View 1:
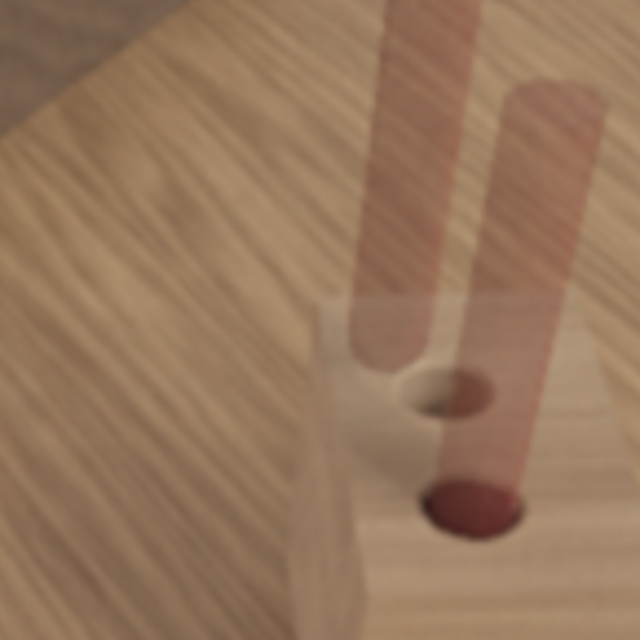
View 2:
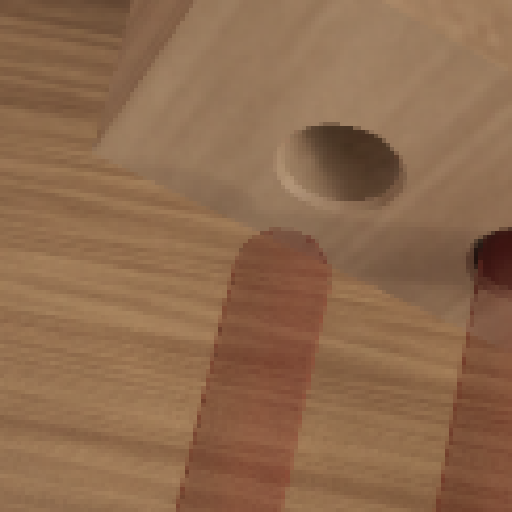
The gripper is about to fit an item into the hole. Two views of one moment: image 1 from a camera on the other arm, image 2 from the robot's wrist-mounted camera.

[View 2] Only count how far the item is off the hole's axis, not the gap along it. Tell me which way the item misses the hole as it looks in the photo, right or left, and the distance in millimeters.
Left, 2.8 millimeters
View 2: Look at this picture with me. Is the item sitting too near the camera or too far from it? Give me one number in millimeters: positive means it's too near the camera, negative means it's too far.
-6.1 mm
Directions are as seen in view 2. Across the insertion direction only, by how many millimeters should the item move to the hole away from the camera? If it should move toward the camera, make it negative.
-6.1 mm
